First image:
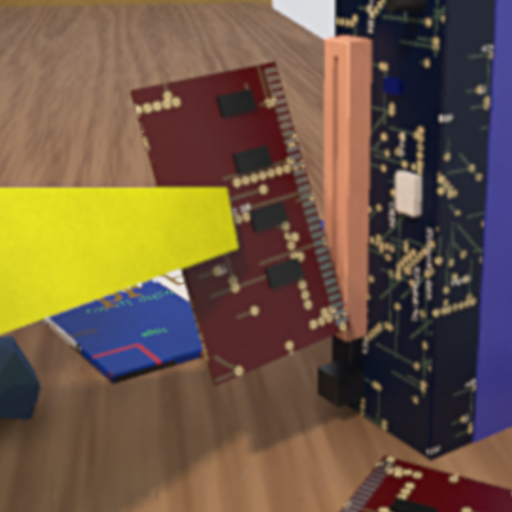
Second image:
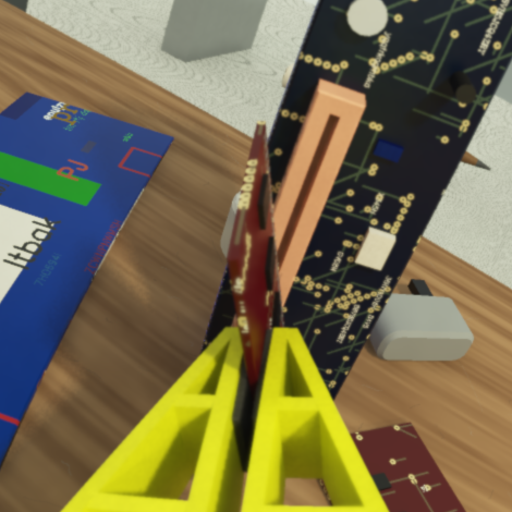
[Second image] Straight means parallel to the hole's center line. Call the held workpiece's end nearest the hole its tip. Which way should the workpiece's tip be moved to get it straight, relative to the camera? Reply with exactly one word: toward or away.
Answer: away
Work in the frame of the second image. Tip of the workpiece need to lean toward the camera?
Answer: No
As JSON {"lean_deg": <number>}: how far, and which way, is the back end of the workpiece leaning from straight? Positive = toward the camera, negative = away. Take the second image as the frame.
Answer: {"lean_deg": -4}
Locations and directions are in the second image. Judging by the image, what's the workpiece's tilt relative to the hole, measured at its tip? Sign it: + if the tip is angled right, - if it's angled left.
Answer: -3°
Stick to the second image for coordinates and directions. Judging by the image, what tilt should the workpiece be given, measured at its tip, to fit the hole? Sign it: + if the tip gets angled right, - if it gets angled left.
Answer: 3°
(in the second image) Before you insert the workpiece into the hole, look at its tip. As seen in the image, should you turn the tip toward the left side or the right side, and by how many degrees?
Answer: The right side, 3 degrees
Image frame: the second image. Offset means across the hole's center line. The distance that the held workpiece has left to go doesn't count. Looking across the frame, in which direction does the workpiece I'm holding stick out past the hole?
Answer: To the left.
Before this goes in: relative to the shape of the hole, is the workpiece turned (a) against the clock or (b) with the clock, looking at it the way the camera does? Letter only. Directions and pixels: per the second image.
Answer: a
